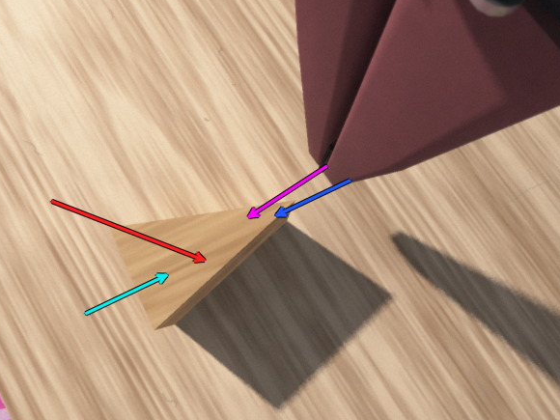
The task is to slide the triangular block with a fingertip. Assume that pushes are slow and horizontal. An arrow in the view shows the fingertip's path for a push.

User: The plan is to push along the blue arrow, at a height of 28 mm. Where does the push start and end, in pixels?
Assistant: From (349, 180) to (277, 215)

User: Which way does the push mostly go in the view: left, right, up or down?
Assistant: left

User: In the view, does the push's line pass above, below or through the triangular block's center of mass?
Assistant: Through it

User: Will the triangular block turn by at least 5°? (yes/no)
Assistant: no
